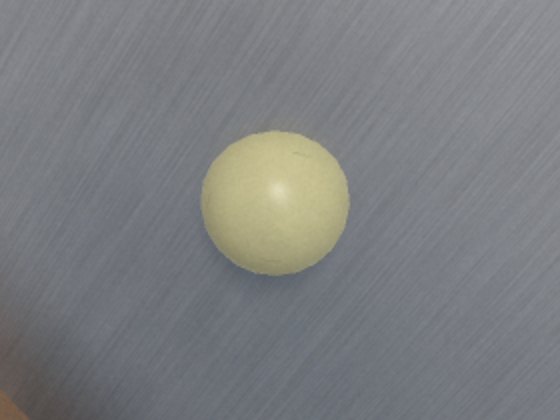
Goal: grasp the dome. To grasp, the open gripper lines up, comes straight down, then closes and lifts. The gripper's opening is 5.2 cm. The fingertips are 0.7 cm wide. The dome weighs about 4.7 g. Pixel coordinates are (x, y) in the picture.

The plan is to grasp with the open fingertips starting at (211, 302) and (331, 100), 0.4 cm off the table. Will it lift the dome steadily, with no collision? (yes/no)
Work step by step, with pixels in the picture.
Way in: clear.
The fingers overlap it by 1.2 cm from their tips.
Width at the pads: 2.9 cm
Once gripped, the pads press on it about 15° from head-on.
Weight: about 4.7 g
Center of mass: (275, 213), 0.1 cm horizontally from the middle of where it's gripped
The pads can hold that.
Answer: yes
